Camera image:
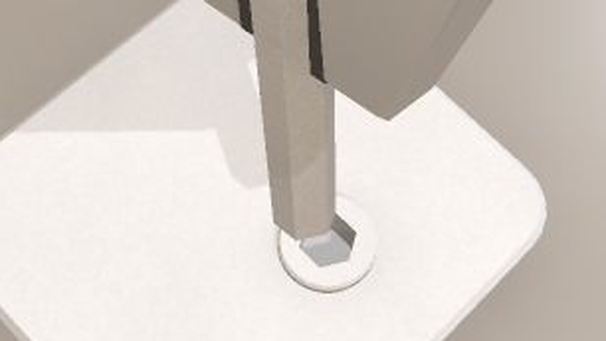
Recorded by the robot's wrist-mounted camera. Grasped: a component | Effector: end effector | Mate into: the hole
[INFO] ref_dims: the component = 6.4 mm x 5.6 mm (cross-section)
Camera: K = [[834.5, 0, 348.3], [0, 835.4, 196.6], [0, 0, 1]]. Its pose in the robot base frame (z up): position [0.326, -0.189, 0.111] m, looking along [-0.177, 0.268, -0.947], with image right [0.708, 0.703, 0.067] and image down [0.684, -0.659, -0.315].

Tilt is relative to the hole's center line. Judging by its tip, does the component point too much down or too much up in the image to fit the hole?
down

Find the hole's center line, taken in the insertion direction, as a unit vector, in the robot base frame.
[0.00, 0.00, -1.00]

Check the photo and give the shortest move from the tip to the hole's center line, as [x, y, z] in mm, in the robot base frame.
[0.2, 4.1, 0.0]

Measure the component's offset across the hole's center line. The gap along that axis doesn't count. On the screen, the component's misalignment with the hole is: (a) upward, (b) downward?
(b) downward

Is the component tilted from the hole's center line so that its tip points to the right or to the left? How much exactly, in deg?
3.4° right

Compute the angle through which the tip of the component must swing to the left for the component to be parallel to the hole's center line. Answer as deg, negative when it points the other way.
3.4

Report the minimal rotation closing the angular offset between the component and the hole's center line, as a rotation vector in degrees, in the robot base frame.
[13, 18, 0]

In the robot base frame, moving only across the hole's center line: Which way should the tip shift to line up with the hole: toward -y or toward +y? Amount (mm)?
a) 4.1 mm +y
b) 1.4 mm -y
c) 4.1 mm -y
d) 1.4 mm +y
a

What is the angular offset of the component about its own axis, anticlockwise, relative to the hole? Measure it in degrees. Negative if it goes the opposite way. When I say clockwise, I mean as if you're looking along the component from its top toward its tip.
0.0

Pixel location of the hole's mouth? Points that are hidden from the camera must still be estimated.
(327, 239)

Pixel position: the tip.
(305, 218)

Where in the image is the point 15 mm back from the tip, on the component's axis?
(298, 109)

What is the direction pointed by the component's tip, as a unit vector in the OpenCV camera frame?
[0.00, 0.64, 0.76]

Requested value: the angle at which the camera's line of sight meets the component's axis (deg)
38.7

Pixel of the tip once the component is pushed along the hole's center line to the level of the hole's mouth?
(302, 261)
